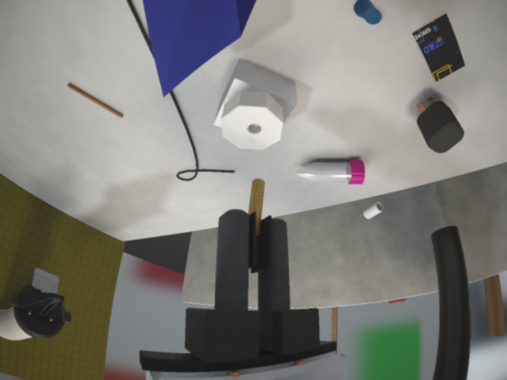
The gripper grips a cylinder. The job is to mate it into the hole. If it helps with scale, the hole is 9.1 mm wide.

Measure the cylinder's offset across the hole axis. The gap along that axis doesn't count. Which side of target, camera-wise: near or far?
Far.

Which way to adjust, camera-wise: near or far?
Near.

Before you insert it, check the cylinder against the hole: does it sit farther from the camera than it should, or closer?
Farther

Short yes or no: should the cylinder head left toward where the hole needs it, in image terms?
Yes

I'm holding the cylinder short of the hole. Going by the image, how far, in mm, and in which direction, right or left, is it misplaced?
4.9 mm, right

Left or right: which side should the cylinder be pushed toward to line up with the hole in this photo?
left
